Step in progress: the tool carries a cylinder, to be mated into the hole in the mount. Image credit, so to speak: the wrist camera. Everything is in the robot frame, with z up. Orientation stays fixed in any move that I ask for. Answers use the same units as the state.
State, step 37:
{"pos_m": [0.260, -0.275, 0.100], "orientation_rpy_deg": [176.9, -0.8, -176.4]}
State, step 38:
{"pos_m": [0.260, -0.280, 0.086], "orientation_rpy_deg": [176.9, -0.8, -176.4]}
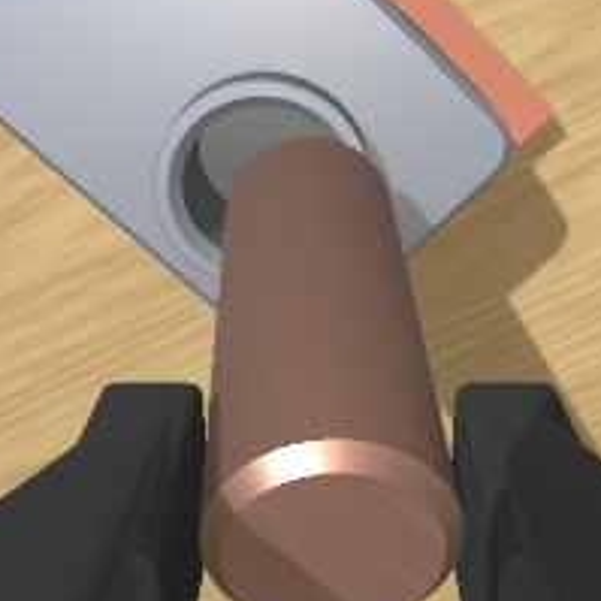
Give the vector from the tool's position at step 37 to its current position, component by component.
[0.000, -0.005, -0.014]
